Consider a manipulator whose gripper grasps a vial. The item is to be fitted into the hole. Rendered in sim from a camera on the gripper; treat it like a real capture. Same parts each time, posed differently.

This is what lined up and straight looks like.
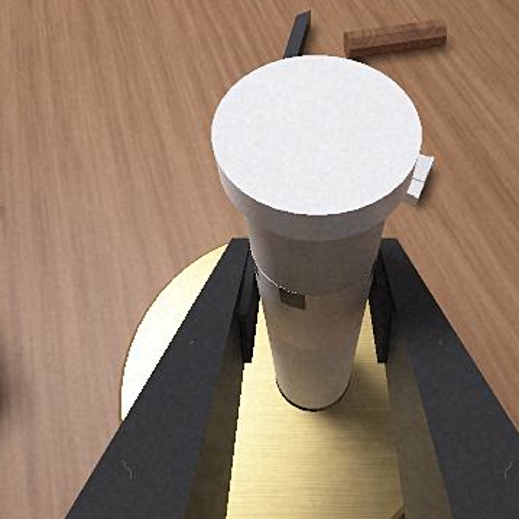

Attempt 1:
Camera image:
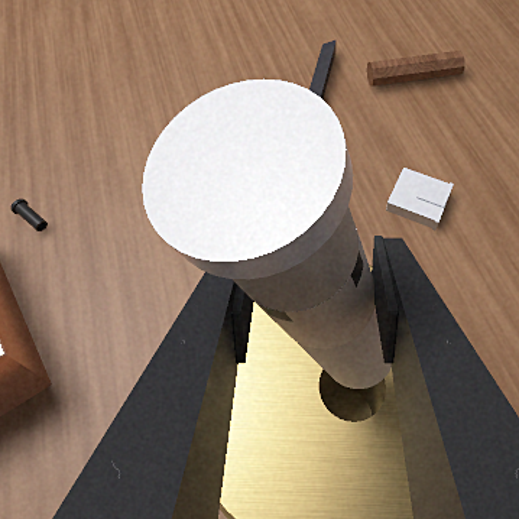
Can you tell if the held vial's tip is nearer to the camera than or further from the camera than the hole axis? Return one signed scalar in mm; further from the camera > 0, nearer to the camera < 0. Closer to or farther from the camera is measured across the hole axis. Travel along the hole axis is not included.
3.3

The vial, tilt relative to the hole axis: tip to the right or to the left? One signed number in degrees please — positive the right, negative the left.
10

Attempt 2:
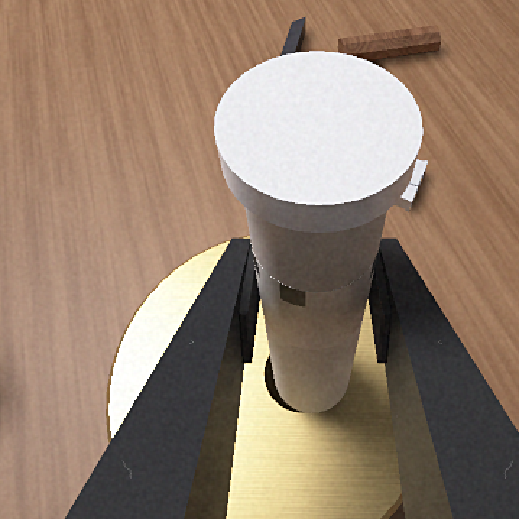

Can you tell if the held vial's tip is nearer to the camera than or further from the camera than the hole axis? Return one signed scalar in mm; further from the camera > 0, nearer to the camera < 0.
-0.9

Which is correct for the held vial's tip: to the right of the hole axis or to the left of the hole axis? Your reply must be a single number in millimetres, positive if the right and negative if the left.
2.8

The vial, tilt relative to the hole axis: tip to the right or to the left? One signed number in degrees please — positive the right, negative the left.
0

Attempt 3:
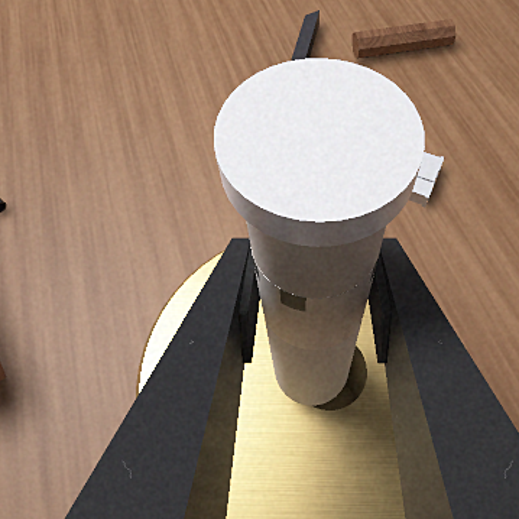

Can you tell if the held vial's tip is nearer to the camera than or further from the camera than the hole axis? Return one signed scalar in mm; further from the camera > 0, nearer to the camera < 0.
0.1

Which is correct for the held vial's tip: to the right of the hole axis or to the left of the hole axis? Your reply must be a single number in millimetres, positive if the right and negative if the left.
-5.4

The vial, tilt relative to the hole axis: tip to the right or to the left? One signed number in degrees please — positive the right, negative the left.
0

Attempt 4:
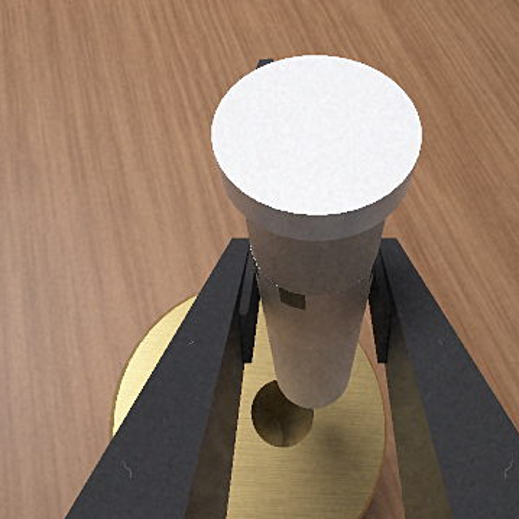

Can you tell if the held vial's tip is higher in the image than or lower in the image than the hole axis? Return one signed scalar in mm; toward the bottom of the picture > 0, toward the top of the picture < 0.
-3.4

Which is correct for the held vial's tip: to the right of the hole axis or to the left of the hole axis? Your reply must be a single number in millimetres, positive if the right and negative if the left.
-0.5

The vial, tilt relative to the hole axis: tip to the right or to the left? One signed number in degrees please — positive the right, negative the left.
16

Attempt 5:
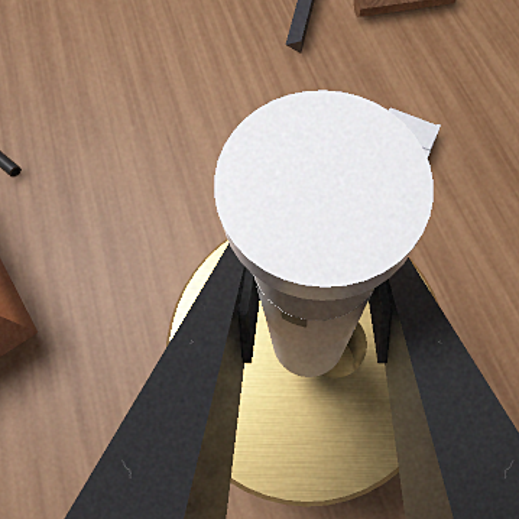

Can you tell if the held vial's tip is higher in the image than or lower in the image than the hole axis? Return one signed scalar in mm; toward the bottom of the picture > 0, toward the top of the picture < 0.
2.4

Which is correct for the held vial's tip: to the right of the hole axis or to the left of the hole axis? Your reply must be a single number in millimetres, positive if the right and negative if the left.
-9.1

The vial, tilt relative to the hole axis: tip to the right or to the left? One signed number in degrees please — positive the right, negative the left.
0

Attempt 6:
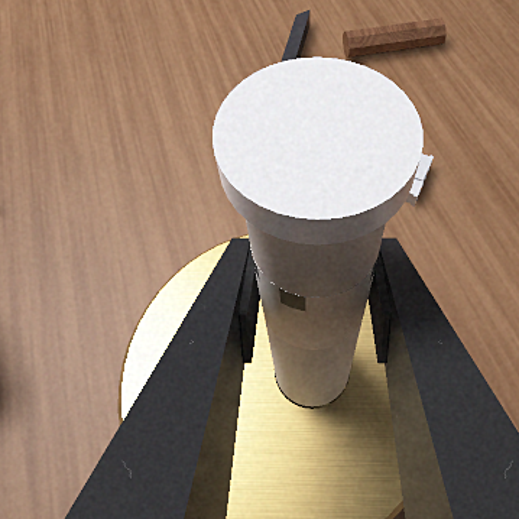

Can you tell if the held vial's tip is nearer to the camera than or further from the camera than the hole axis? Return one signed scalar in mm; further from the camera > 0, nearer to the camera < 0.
-0.2

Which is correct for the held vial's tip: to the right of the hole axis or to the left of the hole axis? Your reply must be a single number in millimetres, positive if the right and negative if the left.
0.0

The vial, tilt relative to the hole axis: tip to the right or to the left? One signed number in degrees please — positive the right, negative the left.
0

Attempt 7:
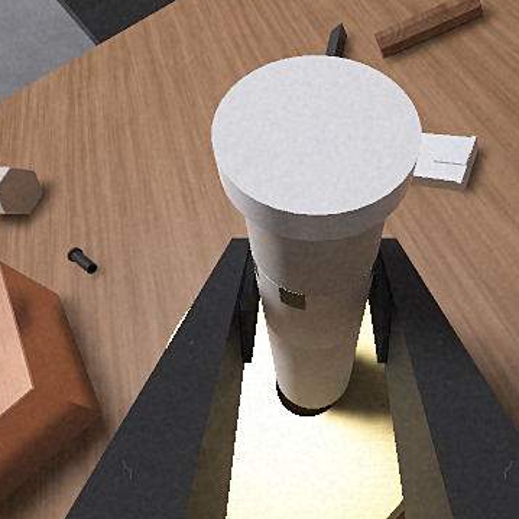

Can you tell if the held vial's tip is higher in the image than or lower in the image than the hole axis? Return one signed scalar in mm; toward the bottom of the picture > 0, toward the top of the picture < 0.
-0.8

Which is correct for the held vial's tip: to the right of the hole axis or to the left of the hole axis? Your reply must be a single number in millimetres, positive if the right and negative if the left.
2.4

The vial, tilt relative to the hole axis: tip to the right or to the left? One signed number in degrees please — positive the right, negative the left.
-21
